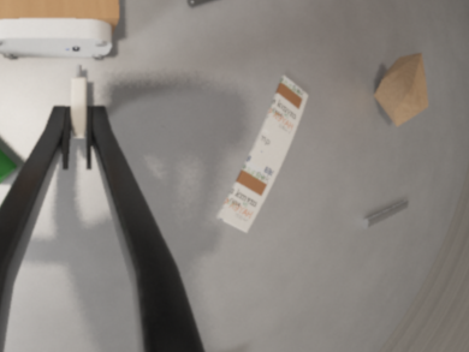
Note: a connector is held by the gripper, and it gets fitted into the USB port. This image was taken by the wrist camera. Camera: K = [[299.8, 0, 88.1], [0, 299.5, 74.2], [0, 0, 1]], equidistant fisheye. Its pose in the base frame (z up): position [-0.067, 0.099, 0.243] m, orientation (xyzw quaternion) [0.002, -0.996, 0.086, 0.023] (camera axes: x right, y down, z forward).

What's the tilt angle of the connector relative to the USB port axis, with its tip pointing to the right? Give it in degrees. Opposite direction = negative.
0

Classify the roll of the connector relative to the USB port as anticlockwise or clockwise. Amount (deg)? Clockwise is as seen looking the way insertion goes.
Unclear from this view: probably between 20° clockwise and 14° anticlockwise. I'd look again from closer, or from another side.

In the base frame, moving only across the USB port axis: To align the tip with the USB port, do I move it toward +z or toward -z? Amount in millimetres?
Unclear from this view: probably between 5 mm +z and 15 mm +z. A closer look or another angle would help.

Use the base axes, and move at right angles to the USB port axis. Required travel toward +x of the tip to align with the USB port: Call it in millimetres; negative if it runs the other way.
+2

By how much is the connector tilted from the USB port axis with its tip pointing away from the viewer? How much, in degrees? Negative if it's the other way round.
+3

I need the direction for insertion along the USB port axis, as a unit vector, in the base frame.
[0.00, -1.00, 0.00]

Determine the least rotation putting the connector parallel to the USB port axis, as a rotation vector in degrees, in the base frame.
[-3, 0, 0]

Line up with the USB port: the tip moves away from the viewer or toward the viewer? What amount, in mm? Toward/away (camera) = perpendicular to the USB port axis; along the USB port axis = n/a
Can't tell exactly from this view: somewhere between 13 mm toward and 3 mm toward. A closer look or another angle would help.

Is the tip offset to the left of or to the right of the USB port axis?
right

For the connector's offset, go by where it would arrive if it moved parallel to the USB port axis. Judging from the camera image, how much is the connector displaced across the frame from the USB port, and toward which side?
2 mm toward the right
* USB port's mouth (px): (76, 49)
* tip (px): (79, 66)
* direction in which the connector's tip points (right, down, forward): [0.00, -0.97, 0.22]
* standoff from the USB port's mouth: 7 mm
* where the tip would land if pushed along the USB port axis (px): (79, 52)
